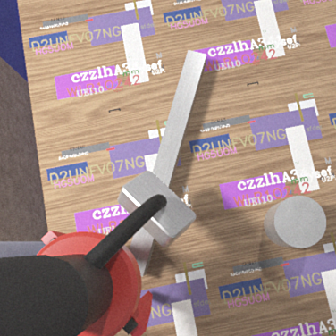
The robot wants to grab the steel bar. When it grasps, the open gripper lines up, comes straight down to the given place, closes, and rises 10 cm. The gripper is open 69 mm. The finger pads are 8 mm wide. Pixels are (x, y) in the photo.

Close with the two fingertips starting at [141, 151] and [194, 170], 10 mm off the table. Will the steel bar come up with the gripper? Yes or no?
Yes
